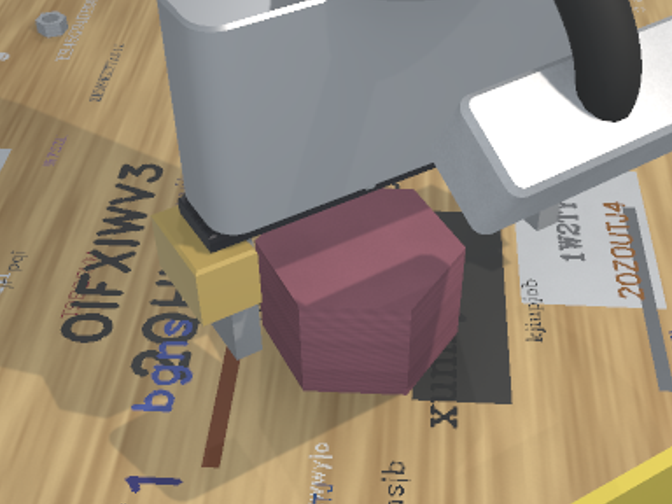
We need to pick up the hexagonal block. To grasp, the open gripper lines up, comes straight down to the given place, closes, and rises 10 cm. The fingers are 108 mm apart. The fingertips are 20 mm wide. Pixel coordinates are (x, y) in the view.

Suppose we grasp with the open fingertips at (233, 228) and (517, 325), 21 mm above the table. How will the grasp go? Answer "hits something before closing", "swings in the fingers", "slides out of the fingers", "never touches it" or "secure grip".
secure grip
